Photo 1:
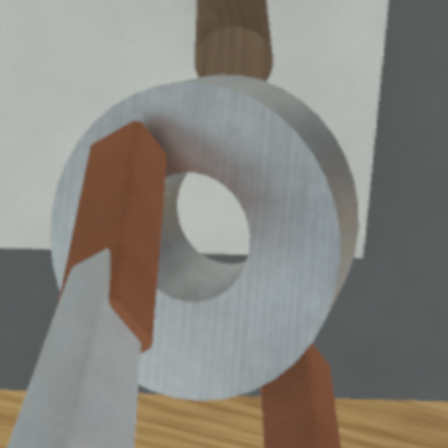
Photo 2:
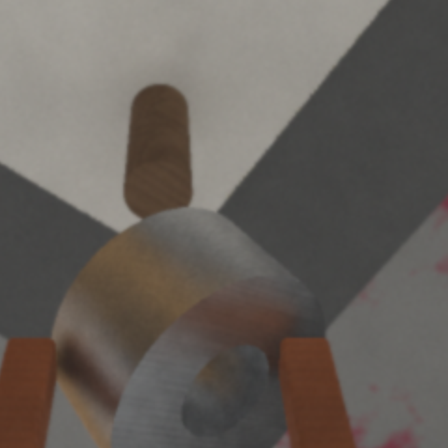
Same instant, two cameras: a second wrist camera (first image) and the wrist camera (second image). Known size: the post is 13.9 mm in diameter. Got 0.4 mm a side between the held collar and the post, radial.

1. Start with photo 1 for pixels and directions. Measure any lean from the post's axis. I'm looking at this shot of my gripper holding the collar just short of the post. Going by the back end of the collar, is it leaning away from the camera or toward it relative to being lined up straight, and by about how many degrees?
Toward the camera, 29°
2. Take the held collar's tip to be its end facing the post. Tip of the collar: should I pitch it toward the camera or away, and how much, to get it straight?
Toward, 29°
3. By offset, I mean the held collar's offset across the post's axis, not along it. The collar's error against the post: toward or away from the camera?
Away
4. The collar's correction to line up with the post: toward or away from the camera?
Toward
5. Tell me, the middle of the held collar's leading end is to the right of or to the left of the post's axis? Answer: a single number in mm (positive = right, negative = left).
-1.5
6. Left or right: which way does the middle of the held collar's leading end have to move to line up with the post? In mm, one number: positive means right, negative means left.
1.5
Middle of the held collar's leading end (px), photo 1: (228, 207)
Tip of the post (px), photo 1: (233, 62)
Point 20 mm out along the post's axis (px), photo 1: (236, 128)
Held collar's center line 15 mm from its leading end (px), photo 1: (198, 229)
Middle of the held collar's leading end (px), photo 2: (156, 310)
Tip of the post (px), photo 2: (157, 192)
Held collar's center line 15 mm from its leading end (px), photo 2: (210, 372)
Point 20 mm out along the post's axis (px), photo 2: (156, 252)
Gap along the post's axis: 37.6 mm
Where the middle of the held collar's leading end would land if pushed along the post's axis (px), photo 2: (158, 185)
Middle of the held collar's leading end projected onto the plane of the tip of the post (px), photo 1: (225, 66)
